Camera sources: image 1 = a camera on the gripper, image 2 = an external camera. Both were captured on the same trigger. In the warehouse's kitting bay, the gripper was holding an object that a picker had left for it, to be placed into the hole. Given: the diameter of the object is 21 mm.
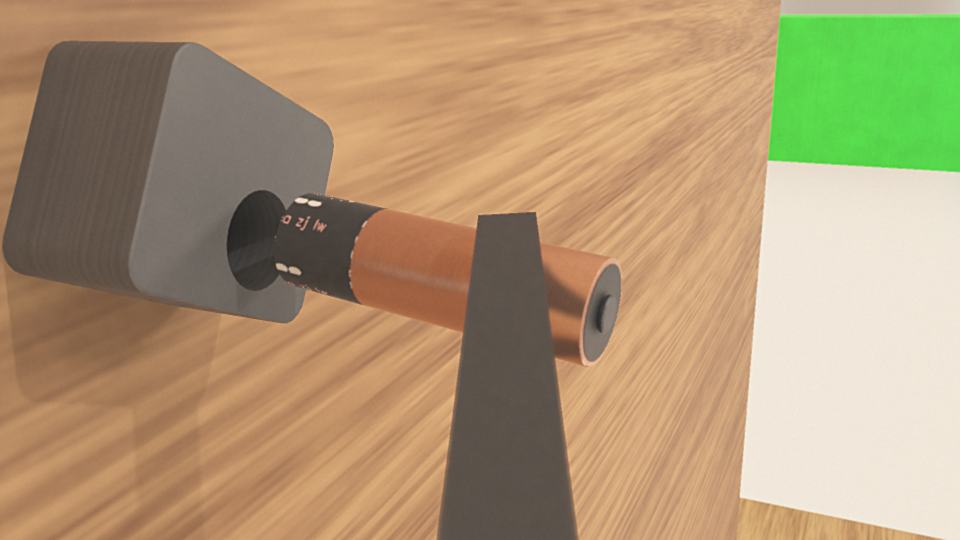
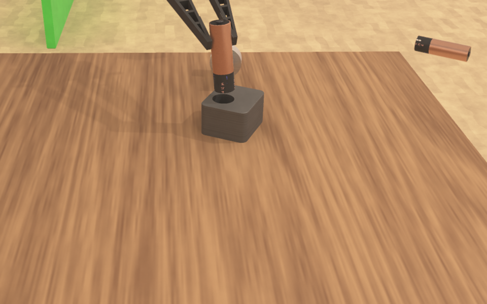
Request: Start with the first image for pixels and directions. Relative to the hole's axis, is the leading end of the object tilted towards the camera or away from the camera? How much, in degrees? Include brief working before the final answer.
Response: If it were straight, the object would be seen about 55° from end-on
It's seen about 54° from end-on
Its back end leans 55 - 54 = 1° towards the camera, so its leading end points away from the camera
So: away, 1°
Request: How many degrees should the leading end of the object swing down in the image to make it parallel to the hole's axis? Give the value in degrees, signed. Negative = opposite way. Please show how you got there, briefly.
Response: Leading end at [304, 239]
50 mm back along its center line: [507, 289]
If it were straight, that would be at [515, 264]
The difference has a component of 26.0 px down in the image
At about 5.08 px/mm, that's 26.0 / 5.08 = 5.1 mm
Its back end leans asin(5.1 / 50) = 6° that way, so its leading end points up in the image
So: 6
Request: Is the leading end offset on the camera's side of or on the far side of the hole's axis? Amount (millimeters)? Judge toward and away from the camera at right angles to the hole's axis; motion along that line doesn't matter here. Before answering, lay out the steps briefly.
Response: The first image: leading end at [304, 239], hole at [260, 240]
The second image: leading end at [224, 89], hole at [223, 98]
Let g be the gap along the axis, d the offset away from the first image's camera, and s the offset downward in the first image
s ≈ -1.4 mm
In the first image it looks 9.4 mm out along the axis: 0.8 g + 0.6 d = 9.4
In the second image it looks 9.3 mm out along the axis: 0.9 g - 0.42 d + 0.11 s = 9.3
Solving: g = 11.0 mm, d = 1.0 mm
So: far side, 1.0 mm
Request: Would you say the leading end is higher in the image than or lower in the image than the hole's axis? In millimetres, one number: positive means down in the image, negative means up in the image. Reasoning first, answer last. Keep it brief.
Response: Leading end at [304, 239], hole at [260, 240]
Gap along the axis ≈ 11.0 mm
Pushed straight in, it lands at [263, 234]
Its miss has a component of 6.2 px up in the image
Scale that way ≈ 4.46 px/mm
Offset = 6.2 / 4.46 = 1.4 mm
So: -1.4
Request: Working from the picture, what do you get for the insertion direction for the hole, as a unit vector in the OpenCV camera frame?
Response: [-0.91, -0.11, 0.39]
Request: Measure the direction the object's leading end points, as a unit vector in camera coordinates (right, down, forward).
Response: [-0.88, -0.21, 0.43]
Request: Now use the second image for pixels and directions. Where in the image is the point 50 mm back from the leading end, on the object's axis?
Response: [221, 42]
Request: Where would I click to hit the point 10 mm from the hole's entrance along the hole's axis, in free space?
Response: [223, 89]
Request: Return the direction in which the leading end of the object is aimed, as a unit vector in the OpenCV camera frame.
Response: [0.06, 0.89, 0.45]
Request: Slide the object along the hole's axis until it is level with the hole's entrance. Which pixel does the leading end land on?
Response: [224, 99]
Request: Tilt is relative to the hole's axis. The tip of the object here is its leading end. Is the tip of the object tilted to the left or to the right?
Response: The tip is tilted to the right.
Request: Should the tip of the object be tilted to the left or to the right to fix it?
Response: The tip should be tilted to the left.
